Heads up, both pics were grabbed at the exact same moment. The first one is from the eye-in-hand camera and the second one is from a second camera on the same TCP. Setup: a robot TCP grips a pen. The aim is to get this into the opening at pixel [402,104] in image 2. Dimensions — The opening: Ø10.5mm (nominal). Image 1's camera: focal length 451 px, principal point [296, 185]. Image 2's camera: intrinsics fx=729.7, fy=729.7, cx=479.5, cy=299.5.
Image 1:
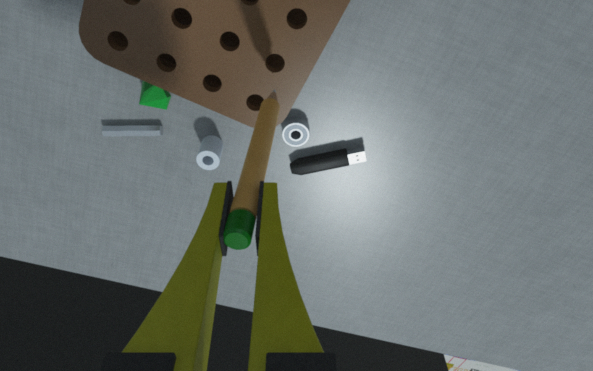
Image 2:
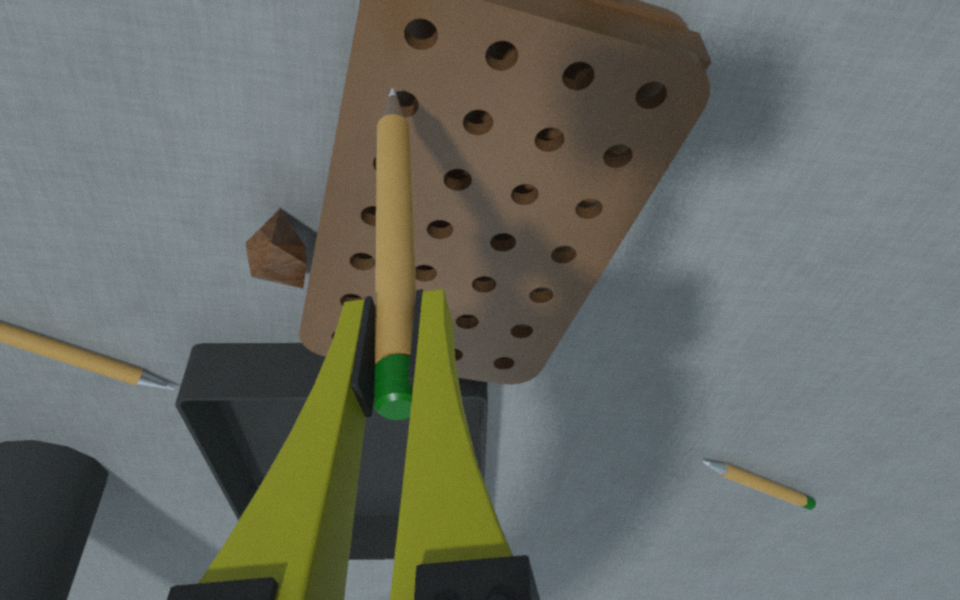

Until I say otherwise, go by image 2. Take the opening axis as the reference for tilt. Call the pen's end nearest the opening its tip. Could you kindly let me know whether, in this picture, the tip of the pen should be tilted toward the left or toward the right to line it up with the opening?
The tip should be tilted toward the right.
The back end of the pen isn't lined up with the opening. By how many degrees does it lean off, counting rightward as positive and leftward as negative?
+4°
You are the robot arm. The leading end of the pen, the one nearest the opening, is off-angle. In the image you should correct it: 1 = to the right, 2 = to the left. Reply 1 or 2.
1
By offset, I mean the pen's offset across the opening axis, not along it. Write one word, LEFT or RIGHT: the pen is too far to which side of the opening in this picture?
LEFT
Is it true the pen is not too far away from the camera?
Yes
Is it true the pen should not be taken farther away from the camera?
No
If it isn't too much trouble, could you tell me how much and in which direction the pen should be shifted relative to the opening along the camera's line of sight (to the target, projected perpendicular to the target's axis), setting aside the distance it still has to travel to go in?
10.9 mm away from the camera
